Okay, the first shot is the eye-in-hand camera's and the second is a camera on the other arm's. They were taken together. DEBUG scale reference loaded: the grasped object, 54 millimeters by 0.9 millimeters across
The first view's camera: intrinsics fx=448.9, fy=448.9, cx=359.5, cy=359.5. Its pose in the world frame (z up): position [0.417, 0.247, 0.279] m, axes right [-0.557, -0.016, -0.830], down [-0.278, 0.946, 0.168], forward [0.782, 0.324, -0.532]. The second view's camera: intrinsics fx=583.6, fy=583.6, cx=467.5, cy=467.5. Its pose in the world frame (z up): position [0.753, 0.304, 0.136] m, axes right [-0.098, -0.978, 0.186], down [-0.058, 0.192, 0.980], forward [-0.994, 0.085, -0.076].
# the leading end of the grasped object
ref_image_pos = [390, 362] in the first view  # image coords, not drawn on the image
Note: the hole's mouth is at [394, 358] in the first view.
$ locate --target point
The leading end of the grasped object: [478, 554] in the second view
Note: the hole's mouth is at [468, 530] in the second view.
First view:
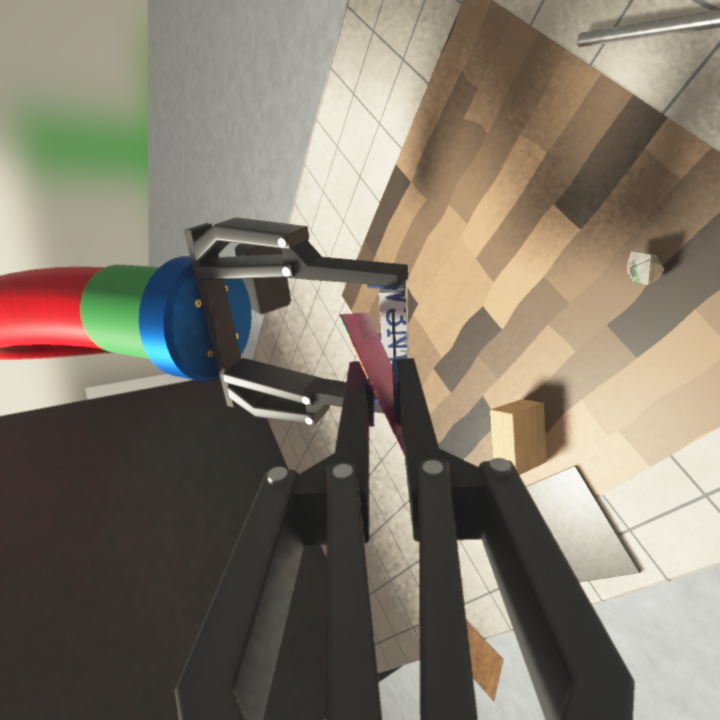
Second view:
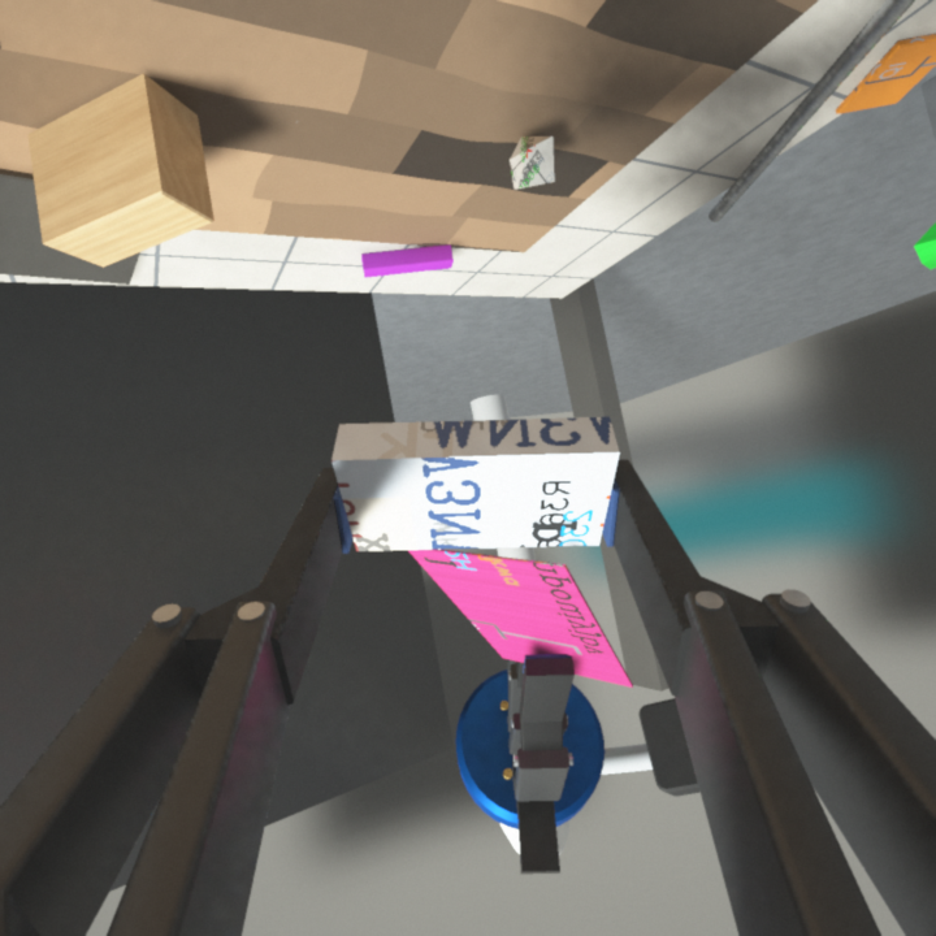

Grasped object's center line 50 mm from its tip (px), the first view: [383, 377]
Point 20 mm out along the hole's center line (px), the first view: [393, 378]
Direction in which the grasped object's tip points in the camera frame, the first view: [0.11, -0.11, 0.99]
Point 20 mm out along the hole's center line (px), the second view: [470, 570]
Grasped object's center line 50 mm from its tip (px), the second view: [534, 630]
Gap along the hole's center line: 9 mm
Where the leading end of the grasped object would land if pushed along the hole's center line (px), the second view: [478, 535]
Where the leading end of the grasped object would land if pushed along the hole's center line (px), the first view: [390, 353]

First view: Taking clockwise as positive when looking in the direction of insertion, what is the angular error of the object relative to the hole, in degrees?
-23°

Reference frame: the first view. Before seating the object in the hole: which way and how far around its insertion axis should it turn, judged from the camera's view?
clockwise 23°

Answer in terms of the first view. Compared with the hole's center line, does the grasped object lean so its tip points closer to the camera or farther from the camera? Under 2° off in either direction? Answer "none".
Farther

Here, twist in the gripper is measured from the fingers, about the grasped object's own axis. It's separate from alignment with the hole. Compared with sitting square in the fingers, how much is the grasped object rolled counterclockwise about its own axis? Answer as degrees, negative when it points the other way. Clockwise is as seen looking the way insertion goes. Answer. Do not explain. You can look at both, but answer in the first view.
22

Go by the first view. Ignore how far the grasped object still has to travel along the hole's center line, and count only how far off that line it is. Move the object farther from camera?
Yes

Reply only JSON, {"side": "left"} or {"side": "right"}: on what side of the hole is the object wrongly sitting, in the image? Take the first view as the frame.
{"side": "left"}

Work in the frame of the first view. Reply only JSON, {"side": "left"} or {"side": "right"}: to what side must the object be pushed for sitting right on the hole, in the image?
{"side": "right"}
